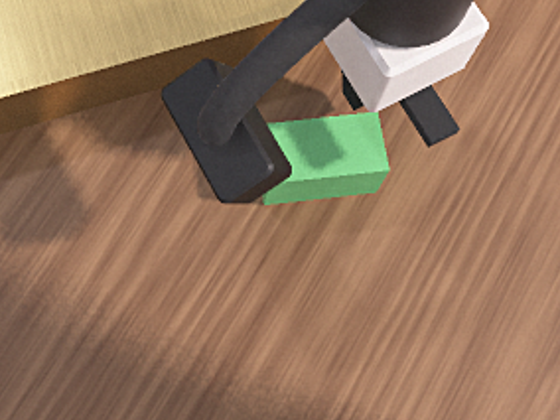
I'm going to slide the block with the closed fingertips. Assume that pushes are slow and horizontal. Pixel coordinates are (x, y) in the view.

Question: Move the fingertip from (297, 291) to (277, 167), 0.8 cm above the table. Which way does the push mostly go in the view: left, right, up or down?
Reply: up

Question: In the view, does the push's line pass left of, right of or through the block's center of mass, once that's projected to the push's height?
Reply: Left of it

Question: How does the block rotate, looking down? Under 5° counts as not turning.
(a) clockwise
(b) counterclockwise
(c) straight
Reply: a
